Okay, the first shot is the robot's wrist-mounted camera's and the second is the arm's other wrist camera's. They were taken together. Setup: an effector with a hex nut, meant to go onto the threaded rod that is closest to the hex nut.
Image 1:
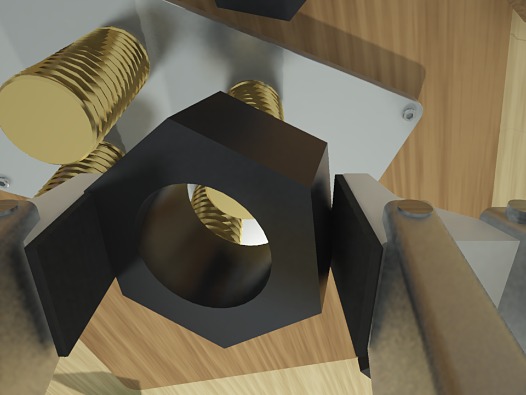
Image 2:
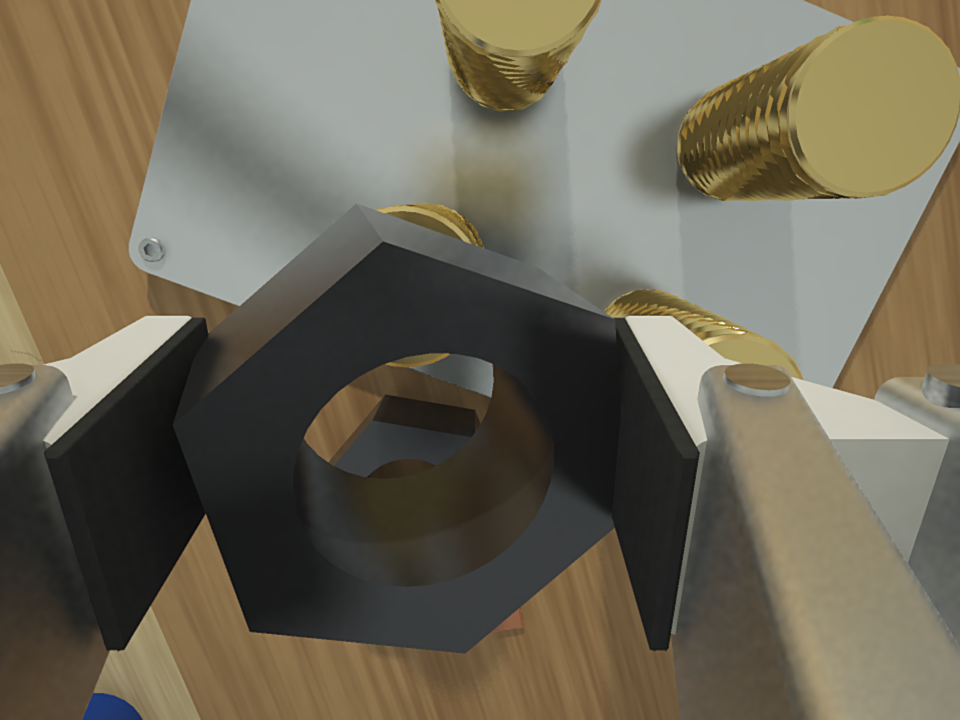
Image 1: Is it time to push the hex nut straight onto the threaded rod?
Not yet. Swing the hex nut's tail end 16° to the right and 7° away from the viewer, pivoting on its leading end. Shift the hex nut 0.002 m to the right and 0.010 m away from the viewer. Then guide it straight on.

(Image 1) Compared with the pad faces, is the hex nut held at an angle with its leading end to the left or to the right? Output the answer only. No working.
right
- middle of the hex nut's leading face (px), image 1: [240, 196]
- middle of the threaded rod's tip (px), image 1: [247, 187]
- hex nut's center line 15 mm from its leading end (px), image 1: [212, 233]
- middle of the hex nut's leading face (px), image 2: [395, 389]
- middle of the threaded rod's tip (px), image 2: [404, 289]
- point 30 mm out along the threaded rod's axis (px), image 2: [370, 327]
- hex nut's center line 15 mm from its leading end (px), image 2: [419, 449]
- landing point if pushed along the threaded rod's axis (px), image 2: [410, 356]
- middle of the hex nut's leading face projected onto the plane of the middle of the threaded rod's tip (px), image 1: [243, 155]

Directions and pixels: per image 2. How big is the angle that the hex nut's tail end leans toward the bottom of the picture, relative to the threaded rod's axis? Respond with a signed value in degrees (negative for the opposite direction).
+8

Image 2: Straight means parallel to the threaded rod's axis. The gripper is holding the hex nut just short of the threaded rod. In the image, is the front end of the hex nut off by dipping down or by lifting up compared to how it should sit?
up
